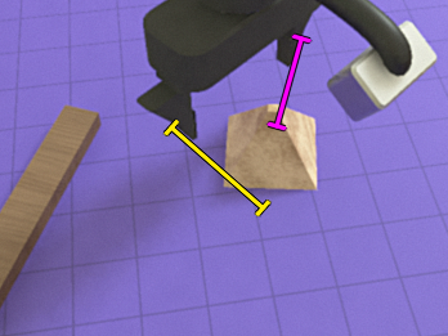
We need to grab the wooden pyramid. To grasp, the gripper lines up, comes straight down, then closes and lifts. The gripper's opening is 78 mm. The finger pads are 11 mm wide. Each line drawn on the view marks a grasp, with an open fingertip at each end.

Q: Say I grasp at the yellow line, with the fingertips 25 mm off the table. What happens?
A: The fingers miss it, and close on air.
